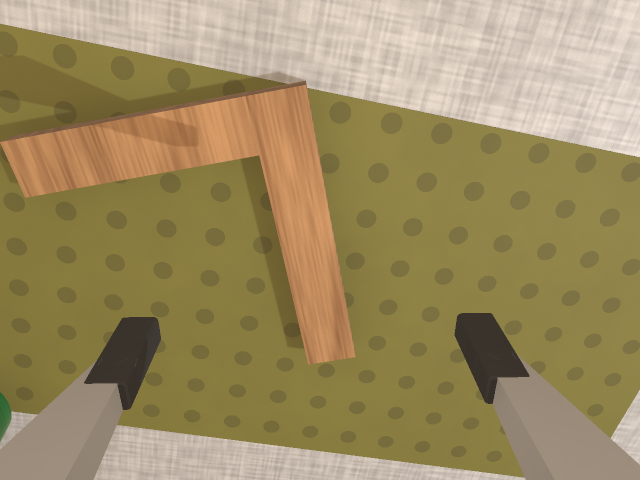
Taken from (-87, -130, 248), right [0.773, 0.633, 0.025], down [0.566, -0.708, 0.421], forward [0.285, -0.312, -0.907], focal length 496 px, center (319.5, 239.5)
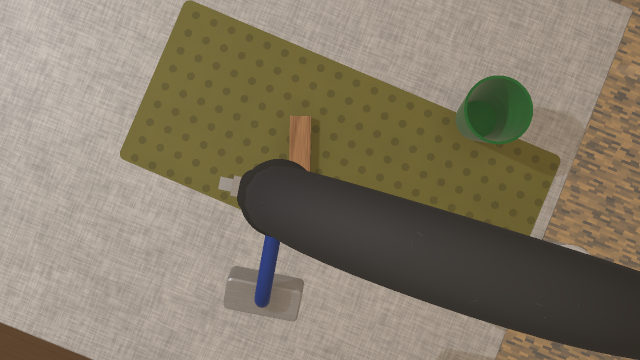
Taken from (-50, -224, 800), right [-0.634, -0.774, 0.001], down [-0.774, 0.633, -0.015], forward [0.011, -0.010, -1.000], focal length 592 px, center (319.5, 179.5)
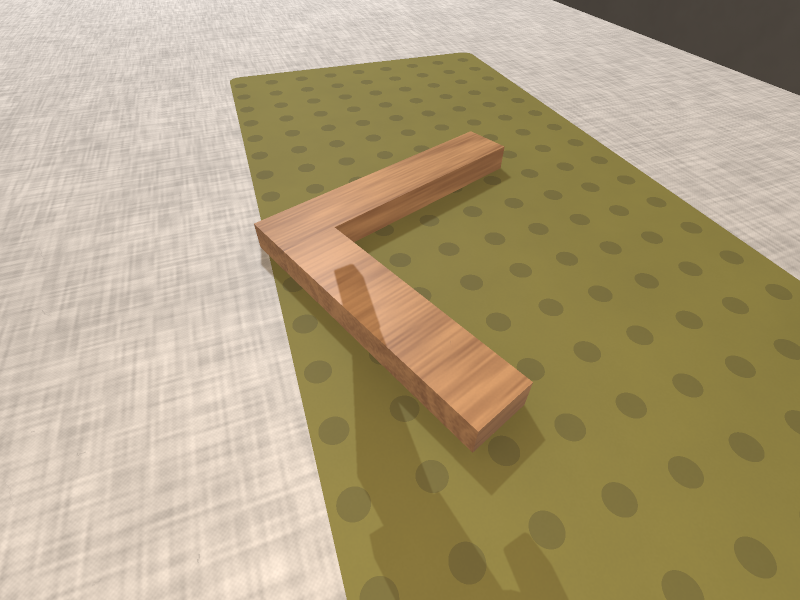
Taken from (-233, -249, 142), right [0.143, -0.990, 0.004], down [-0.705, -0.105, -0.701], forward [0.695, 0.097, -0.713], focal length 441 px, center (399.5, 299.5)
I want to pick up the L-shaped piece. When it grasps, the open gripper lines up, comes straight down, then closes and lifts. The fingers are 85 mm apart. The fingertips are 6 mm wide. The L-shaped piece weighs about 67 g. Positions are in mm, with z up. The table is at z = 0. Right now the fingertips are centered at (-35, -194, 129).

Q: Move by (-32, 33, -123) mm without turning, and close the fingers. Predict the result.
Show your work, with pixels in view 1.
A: Open fingertips: (208, 96) and (387, 96)
Their height above the table: 6 mm
Way in: a finger hits the L-shaped piece at (184, 107).
Answer: A finger hits the L-shaped piece on the way in.

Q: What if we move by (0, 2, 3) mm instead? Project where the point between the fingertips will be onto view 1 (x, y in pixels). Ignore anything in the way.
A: (313, 326)

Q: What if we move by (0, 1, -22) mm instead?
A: (309, 286)

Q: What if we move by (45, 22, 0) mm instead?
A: (472, 356)

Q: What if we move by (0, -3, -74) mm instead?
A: (304, 229)
